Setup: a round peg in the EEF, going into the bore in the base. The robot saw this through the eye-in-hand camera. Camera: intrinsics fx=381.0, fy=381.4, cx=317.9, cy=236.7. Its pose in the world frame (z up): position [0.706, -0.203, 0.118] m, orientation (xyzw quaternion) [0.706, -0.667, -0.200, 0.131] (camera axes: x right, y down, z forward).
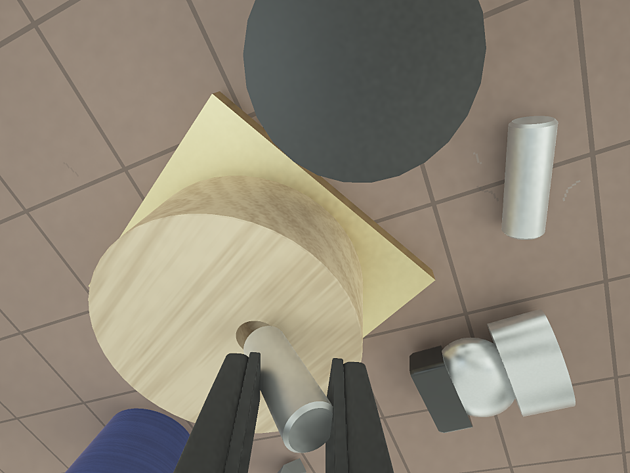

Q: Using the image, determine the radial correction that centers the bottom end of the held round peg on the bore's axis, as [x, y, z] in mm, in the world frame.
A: [-1.0, 2.4, 0.0]

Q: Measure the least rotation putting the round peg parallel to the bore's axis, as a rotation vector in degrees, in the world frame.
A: [-30, -11, 0]

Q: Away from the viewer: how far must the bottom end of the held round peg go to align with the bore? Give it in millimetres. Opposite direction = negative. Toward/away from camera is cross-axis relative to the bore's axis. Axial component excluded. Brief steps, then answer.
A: Tip at (264, 344), bore at (258, 338)
Gap along the axis ≈ 2.8 mm
Pushed straight in, it lands at (266, 337)
Its miss has a component of 4.3 px toward the viewer
Scale that way ≈ 2.64 px/mm
Offset = 4.3 / 2.64 = 1.6 mm
=> 1.6

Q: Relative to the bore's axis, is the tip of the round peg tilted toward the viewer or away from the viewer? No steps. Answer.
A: Away

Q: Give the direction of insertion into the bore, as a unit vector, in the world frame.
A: [0.00, 0.00, -1.00]

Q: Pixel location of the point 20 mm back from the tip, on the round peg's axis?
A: (288, 387)

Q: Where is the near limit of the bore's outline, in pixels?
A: (263, 322)

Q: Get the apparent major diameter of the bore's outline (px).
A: 46 px

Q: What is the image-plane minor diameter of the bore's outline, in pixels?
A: 34 px

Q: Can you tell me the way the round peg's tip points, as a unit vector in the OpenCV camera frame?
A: [-0.41, -0.26, 0.88]

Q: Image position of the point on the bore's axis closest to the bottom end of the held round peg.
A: (255, 345)
